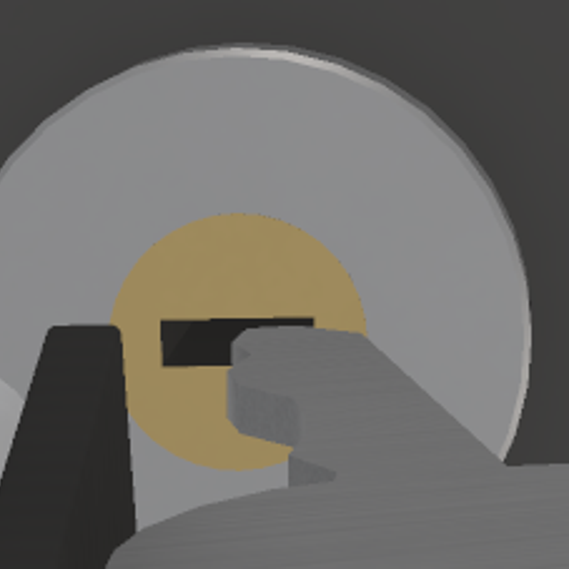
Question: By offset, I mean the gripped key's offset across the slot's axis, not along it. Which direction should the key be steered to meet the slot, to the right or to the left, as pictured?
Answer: It should be steered to the left.
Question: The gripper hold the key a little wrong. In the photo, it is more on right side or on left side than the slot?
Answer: Right side
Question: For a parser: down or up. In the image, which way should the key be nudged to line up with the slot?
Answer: down
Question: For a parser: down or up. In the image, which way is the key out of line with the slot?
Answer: up
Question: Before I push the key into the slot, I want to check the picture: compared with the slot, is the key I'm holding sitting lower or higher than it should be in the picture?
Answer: higher
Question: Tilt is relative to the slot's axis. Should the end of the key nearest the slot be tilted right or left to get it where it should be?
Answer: right
